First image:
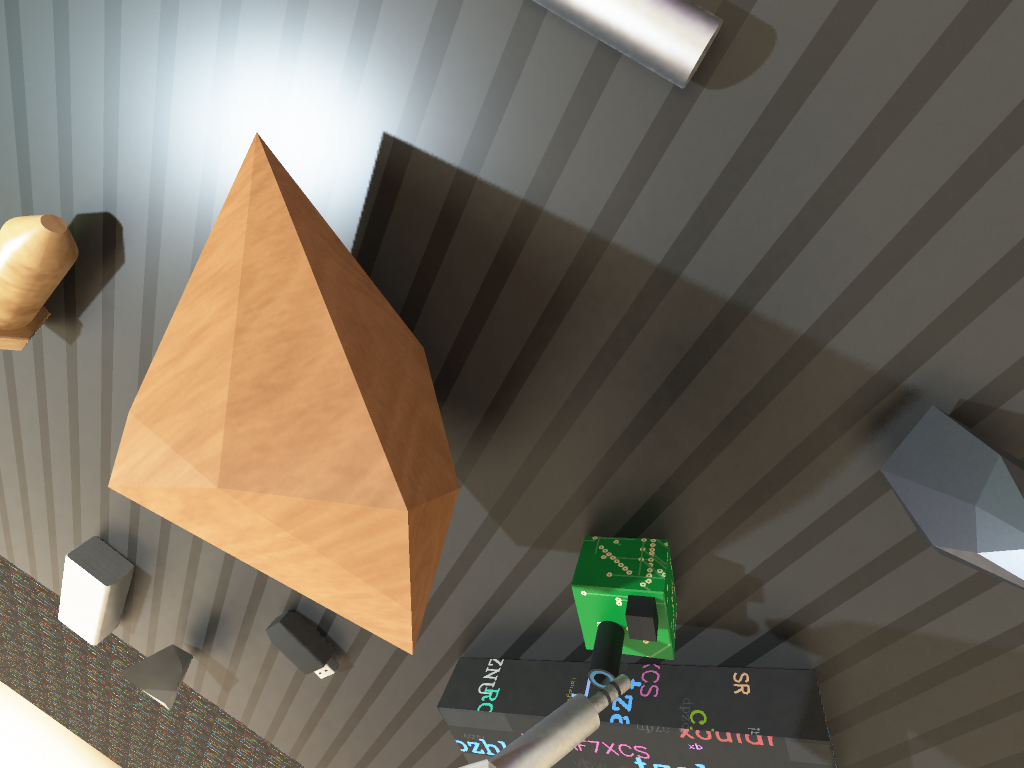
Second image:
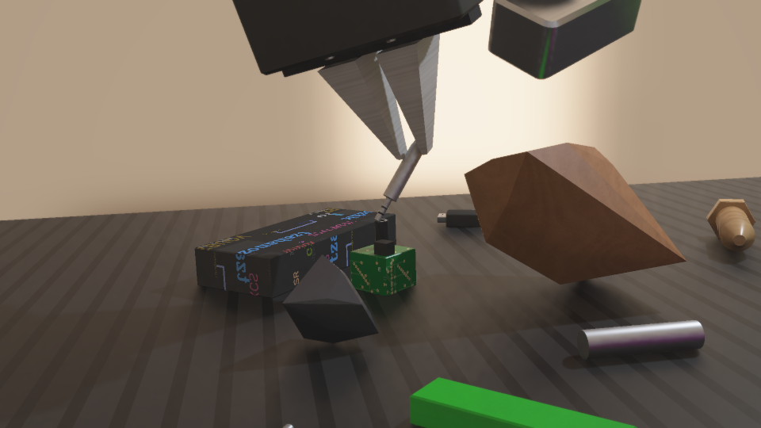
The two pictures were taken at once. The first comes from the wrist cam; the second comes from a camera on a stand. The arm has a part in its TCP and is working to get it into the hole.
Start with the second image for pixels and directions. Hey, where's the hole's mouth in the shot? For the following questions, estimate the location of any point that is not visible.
(381, 220)

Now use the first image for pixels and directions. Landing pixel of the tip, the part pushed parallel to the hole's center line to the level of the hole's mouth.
(627, 676)

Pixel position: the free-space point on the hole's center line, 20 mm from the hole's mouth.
(587, 761)

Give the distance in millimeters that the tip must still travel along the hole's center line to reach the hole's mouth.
0.8 mm

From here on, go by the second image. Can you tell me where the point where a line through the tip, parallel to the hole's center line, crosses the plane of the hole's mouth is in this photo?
(376, 223)

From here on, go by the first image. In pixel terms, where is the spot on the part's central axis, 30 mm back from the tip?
(534, 752)

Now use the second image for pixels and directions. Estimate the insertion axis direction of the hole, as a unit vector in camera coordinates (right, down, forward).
[0.03, 0.98, 0.19]

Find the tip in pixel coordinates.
(376, 221)

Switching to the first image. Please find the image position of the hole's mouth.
(602, 679)

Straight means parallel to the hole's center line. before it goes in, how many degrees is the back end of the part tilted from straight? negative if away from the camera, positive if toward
+7°

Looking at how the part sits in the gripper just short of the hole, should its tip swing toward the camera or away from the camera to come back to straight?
Its tip should swing 7° toward the camera.

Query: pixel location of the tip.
(626, 680)

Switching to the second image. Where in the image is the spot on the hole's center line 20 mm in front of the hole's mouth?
(380, 183)

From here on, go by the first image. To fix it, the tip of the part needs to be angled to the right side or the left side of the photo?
It needs to be angled to the left side.

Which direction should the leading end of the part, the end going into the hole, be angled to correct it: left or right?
left

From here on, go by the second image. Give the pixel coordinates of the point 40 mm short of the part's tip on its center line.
(413, 155)

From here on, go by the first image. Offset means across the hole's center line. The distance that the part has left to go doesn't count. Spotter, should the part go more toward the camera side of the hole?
No
